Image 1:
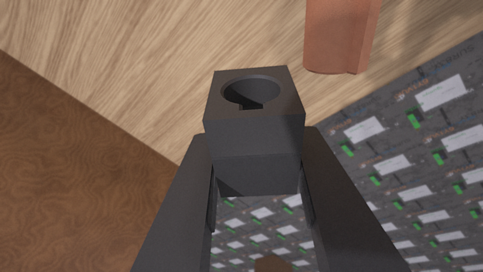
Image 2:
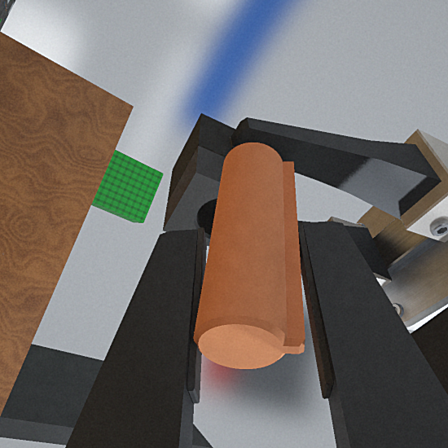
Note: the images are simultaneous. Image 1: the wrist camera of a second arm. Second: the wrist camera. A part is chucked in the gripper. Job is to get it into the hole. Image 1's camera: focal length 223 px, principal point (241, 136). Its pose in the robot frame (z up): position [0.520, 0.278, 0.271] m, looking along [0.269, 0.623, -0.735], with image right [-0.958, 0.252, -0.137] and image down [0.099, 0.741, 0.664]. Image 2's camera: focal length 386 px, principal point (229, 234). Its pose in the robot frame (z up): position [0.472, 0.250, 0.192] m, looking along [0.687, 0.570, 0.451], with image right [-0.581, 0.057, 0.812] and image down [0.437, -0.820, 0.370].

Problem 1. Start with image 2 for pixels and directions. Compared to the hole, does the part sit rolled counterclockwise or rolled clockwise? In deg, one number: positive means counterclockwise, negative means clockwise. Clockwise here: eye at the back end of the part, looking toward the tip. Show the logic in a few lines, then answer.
Across its tip, its midline runs from (222, 167) to (284, 166)
Matched to the hole, that would run from (225, 153) to (279, 180)
So it's rolled about 32° counterclockwise
Answer: 32

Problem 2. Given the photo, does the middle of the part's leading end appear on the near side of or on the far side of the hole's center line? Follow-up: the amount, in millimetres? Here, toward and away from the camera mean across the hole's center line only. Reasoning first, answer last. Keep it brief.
Image 2: tip at (253, 167), hole at (224, 220)
Image 1: tip at (329, 67), hole at (251, 88)
Let g be the gap along the axis, d the offset away from image 2's camera, and s the offset to the right in image 2
s ≈ 6.2 mm
In image 2 it looks -10.1 mm out along the axis: 0.7 g + 0.72 d - 0.04 s = -10.1
In image 1 it looks 3.1 mm out along the axis: 0.89 g - 0.23 d - 0.4 s = 3.1
Solving: g = 2.2 mm, d = -15.8 mm
Answer: 15.8 mm to the near side

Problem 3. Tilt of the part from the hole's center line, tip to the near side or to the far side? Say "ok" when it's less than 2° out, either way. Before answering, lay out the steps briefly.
If it were straight, the part would be seen about 37° from end-on
It's seen about 34° from end-on
Its back end leans 37 - 34 = 3° to the near side, so its tip points to the far side
Answer: Far side

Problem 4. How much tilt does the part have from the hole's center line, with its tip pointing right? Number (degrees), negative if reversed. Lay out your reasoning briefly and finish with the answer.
Tip at (253, 167)
30 mm back along its center line: (244, 294)
If it were straight, that would be at (264, 301)
The difference has a component of 20.0 px left
At about 7.52 px/mm, that's 20.0 / 7.52 = 2.7 mm
Its back end leans asin(2.7 / 30) = 5° that way, so its tip points right
Answer: 5
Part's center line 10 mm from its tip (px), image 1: (336, 14)
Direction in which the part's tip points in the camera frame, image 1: [0.09, 0.83, 0.55]
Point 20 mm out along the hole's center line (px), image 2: (224, 295)
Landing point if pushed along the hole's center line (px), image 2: (252, 160)
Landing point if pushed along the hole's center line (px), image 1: (327, 76)
